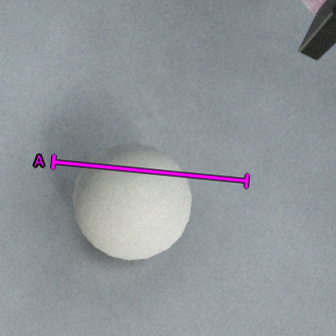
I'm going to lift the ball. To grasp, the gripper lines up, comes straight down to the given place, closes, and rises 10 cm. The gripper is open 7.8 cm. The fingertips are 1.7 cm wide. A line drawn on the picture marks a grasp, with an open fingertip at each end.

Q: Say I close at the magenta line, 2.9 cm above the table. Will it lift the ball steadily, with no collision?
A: Yes
